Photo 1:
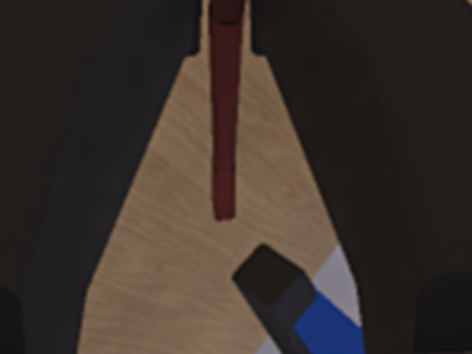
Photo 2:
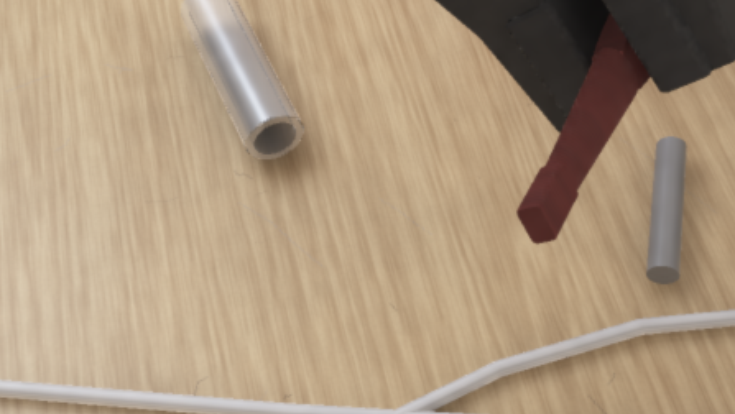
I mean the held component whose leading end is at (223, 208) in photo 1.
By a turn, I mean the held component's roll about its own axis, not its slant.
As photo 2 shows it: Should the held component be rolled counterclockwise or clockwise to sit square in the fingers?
Counterclockwise
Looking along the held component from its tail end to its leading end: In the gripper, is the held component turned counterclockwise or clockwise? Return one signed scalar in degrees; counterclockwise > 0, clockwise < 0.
7
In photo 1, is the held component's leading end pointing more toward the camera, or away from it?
Away
